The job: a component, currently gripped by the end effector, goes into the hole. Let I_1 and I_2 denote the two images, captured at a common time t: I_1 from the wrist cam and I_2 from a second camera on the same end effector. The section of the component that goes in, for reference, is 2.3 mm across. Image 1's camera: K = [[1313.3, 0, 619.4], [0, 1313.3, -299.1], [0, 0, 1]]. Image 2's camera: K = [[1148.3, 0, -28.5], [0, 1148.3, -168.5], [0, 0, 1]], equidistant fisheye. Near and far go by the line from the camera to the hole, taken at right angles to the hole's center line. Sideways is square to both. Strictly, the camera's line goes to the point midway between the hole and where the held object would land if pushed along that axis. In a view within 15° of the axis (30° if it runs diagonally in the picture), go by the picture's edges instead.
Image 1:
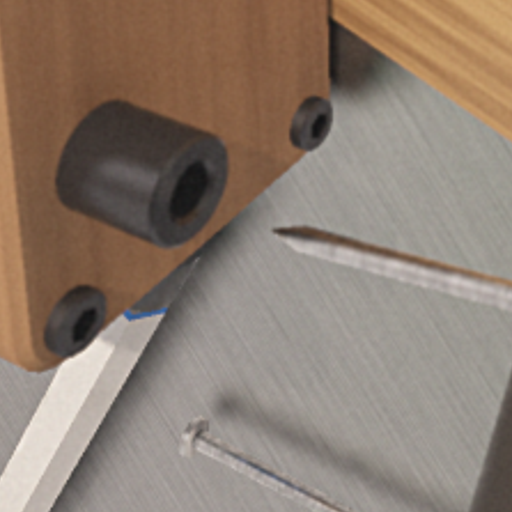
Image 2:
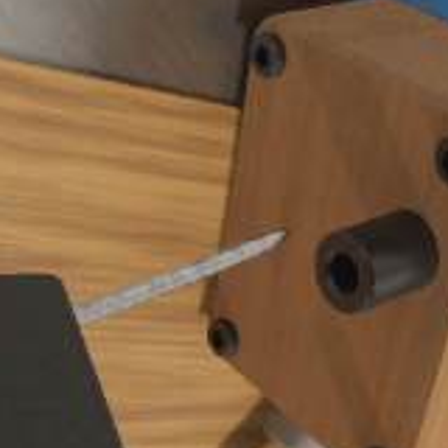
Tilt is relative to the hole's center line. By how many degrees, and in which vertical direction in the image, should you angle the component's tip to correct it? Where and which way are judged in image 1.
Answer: 5° up
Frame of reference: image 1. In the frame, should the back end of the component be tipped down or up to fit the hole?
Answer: down
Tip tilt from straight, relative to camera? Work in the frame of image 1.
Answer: 5° away from the camera.
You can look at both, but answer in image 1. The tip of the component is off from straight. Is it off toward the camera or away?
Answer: away
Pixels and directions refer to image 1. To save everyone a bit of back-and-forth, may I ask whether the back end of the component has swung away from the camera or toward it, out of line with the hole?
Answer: Toward
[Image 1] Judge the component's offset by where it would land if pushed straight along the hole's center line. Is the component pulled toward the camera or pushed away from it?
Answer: pushed
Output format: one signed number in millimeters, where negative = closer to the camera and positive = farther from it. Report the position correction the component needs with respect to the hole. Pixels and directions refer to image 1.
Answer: -6.6
